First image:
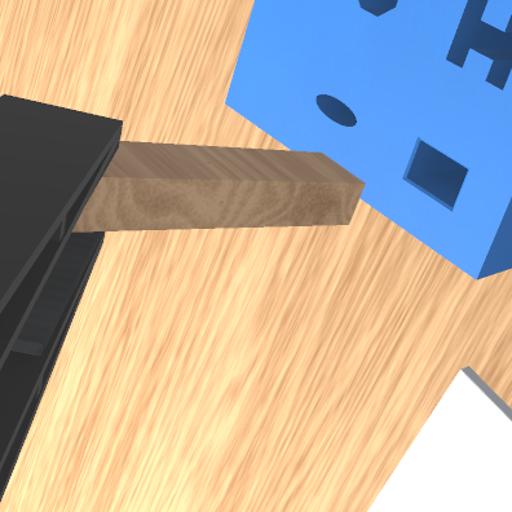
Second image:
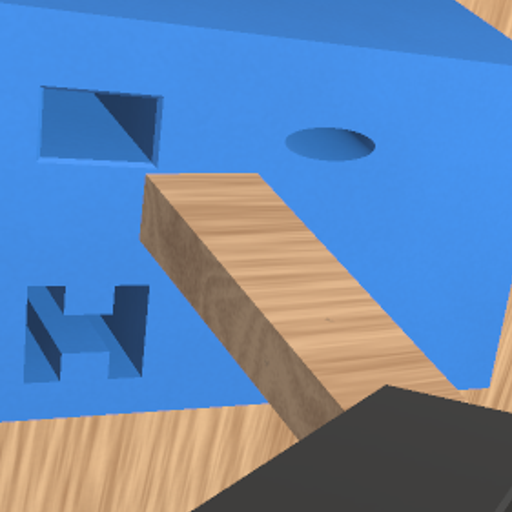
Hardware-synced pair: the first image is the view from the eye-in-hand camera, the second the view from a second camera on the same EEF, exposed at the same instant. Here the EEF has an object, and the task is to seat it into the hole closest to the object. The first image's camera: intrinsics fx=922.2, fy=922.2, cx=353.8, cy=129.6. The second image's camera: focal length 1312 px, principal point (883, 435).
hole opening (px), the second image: (101, 128)
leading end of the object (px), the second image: (199, 206)
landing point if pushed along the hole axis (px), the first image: (422, 174)
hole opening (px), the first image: (435, 173)
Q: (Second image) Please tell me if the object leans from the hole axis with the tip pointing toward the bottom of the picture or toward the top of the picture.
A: up
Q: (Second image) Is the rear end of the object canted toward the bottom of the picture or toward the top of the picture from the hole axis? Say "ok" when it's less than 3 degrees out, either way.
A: down
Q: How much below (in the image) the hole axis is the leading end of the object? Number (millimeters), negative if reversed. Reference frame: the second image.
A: -0.3
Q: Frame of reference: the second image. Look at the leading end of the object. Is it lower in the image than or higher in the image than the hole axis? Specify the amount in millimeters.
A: 0.3 mm higher
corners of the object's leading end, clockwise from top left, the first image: (321, 152), (365, 183), (349, 224), (306, 192)
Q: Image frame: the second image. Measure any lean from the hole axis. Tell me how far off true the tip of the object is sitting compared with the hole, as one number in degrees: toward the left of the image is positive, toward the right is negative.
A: 2°
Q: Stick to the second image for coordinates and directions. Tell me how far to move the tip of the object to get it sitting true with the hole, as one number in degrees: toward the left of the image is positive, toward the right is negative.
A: -2°
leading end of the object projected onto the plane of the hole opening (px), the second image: (125, 119)
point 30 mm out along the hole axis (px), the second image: (182, 229)
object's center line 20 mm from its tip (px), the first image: (251, 186)
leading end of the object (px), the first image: (335, 188)
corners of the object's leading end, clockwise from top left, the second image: (145, 173), (257, 173), (248, 235), (139, 239)
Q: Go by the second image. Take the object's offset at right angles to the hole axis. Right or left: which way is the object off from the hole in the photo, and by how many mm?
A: Right, 3.0 mm
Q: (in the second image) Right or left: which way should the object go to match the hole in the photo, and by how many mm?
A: Left, 3.0 mm
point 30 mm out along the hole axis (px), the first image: (335, 189)
